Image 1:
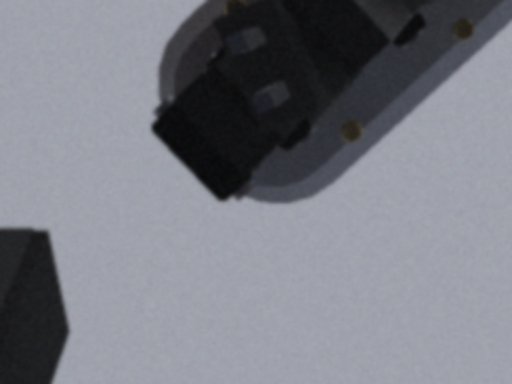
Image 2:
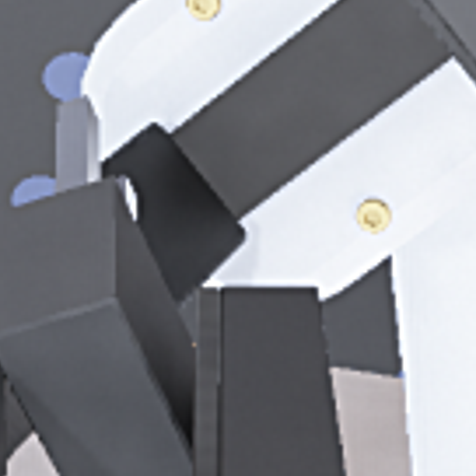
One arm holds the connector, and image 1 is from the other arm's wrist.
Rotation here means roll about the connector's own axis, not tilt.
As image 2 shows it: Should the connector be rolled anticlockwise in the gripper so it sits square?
No
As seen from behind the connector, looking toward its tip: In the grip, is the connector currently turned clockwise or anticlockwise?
Anticlockwise
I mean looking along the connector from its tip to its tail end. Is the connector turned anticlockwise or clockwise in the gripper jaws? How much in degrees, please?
Clockwise, 19 deg
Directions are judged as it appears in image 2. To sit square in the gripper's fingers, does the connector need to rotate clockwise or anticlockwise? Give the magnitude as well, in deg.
Clockwise, 19 deg
